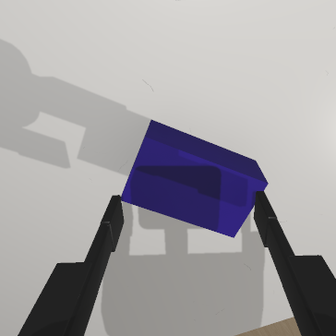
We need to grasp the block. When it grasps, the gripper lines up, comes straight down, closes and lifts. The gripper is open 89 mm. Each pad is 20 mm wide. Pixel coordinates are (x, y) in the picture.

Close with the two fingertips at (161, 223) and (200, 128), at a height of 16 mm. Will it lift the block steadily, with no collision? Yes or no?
Yes
